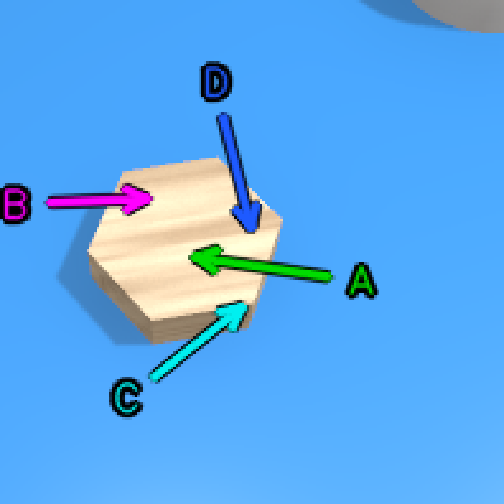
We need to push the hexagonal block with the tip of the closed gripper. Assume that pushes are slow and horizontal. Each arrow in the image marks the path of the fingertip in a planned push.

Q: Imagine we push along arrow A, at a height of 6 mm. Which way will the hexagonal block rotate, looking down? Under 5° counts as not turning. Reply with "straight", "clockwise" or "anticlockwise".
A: straight
